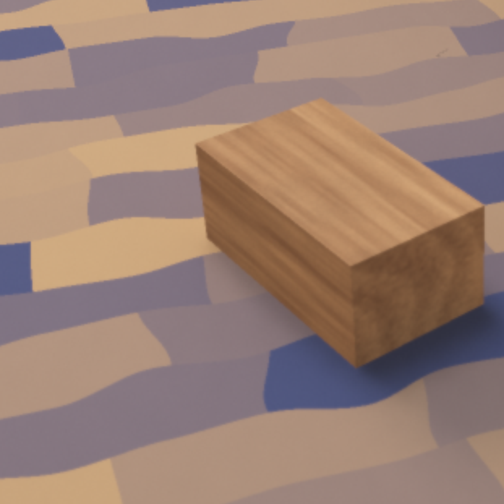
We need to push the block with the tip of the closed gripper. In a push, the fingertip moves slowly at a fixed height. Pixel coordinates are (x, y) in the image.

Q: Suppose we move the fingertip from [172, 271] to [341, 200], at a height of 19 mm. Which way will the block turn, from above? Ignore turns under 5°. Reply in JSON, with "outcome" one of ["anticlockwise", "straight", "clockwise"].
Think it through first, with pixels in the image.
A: In the image, it goes mostly right.
The center of mass is at [337, 222]. Projected to the push's height, it's at [336, 203].
The push's line passes through the center of mass.
Pushing right, through the center of mass, slides it with almost no turn.
Answer: {"outcome": "straight"}
